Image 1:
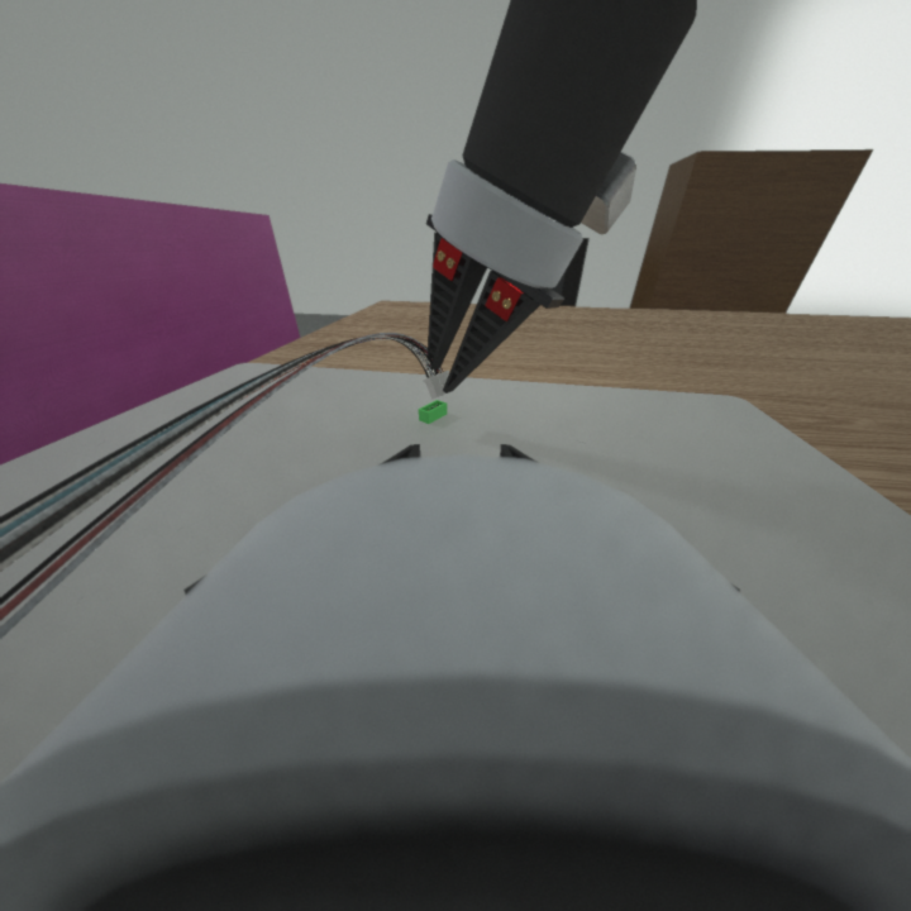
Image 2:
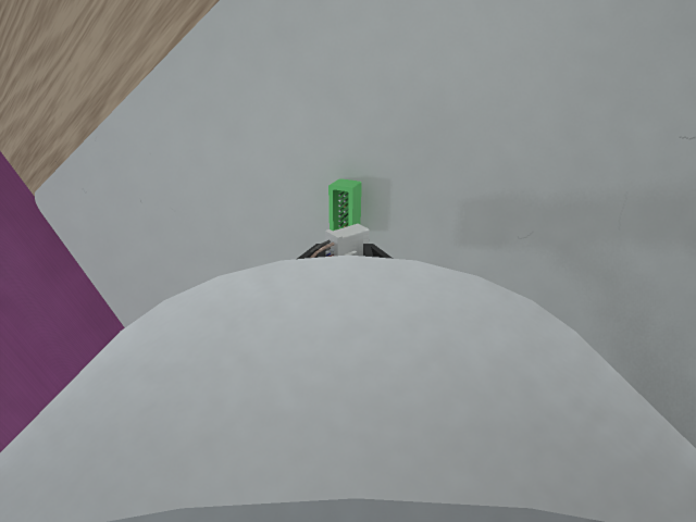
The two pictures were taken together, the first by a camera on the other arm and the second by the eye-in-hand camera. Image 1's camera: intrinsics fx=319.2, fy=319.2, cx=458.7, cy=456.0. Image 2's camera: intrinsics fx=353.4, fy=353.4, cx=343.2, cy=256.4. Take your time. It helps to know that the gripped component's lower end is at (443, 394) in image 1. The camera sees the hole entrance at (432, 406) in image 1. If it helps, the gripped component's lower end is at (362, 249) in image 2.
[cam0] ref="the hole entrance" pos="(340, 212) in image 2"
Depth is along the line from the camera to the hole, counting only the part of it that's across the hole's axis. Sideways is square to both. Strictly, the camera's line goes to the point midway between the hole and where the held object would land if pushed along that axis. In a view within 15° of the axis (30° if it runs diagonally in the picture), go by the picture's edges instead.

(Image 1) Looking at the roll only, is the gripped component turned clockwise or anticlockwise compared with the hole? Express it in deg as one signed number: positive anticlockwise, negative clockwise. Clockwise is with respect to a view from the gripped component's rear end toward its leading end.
0.0
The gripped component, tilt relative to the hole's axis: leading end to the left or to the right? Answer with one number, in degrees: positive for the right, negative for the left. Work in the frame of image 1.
20.3
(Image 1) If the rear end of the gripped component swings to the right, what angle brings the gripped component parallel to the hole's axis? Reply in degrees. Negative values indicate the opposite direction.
20.3
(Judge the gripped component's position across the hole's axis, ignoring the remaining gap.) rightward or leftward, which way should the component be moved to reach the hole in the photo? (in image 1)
leftward
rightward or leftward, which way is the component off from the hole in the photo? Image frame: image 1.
rightward
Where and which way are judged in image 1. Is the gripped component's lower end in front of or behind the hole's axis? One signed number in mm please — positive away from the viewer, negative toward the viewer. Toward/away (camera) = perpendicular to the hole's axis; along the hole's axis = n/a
-16.8
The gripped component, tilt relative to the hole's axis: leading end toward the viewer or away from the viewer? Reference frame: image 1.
toward
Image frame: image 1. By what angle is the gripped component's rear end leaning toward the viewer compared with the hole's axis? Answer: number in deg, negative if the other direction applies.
-20.0
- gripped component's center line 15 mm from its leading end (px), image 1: (436, 376)
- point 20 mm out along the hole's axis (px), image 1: (432, 383)
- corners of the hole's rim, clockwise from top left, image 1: (421, 408), (437, 400), (444, 403), (428, 411)
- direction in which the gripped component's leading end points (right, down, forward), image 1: [0.36, 0.90, 0.25]
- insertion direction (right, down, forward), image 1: [-0.01, 0.83, 0.56]
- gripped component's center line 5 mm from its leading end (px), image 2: (353, 252)
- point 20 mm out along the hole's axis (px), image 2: (320, 229)
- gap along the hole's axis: 17.3 mm
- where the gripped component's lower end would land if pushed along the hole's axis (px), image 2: (376, 232)
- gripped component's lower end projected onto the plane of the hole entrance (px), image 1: (443, 414)
